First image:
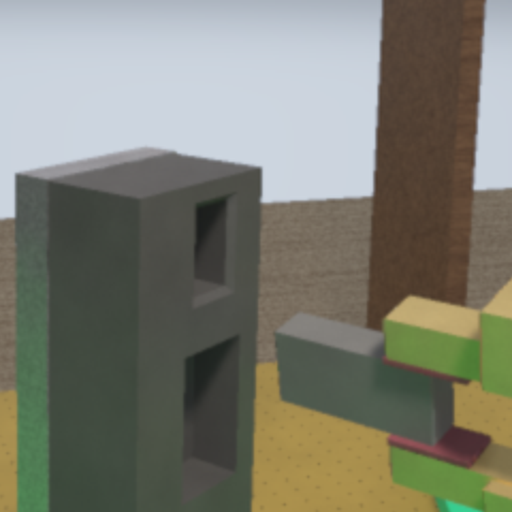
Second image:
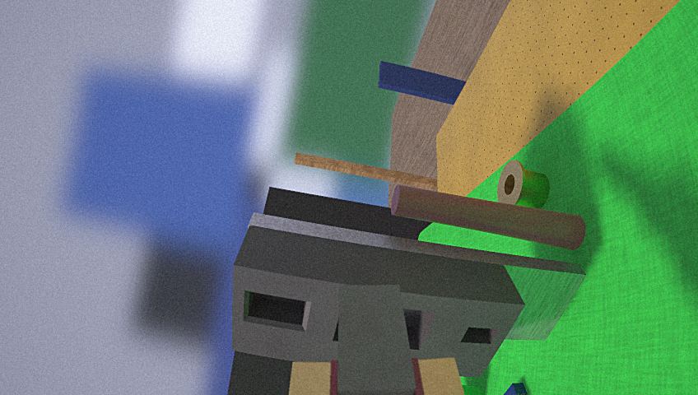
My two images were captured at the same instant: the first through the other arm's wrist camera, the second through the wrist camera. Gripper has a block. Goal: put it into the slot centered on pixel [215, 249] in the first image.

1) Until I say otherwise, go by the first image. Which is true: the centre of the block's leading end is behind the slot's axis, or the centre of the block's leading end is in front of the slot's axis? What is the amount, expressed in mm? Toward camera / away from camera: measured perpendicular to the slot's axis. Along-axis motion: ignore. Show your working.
The first image: tip at x=288, y=355, slot at x=215, y=249
The second image: tip at x=368, y=296, slot at x=275, y=312
Let g be the gap along the axis, d the offset away from the first image's camera, and s the offset downward in the first image
s ≈ 24.4 mm
In the first image it looks 27.4 mm out along the axis: 0.83 g + 0.56 d - 0.03 s = 27.4
In the second image it looks -13.0 mm out along the axis: 0.7 g - 0.68 d + 0.21 s = -13.0
Solving: g = 9.4 mm, d = 36.3 mm
=> Behind, 36.3 mm
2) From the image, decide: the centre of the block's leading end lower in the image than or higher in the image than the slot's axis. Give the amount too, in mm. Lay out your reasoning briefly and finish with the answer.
Tip at x=288, y=355, slot at x=215, y=249
Gap along the axis ≈ 9.1 mm
Pushed straight in, it lands at x=262, y=348
Its miss has a component of 85.3 px toward the bottom of the picture
Scale that way ≈ 3.49 px/mm
Offset = 85.3 / 3.49 = 24.4 mm
=> Lower, 24.4 mm
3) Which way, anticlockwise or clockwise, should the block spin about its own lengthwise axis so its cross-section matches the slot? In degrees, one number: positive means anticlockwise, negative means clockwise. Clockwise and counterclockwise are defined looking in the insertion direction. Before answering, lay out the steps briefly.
Across its tip, its midline runs from x=285, y=323 to x=290, y=387
Matched to the slot, that would run from x=289, y=320 to x=286, y=390
So it's rolled about 12° anticlockwise
=> -12
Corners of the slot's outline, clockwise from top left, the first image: x=199, y=209, x=233, y=199, x=230, y=287, x=197, y=299
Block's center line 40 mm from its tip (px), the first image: x=411, y=389
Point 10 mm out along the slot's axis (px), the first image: x=245, y=255
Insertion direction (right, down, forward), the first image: [-0.79, -0.12, 0.60]
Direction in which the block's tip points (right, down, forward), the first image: [-0.79, -0.12, 0.60]
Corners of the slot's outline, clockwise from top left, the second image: x=248, y=294, x=306, y=304, x=301, y=328, x=247, y=318
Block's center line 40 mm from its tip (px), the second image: x=374, y=378
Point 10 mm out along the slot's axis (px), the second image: x=272, y=327
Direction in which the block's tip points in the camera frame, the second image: [-0.01, -0.45, 0.89]
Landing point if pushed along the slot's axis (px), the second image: x=367, y=282
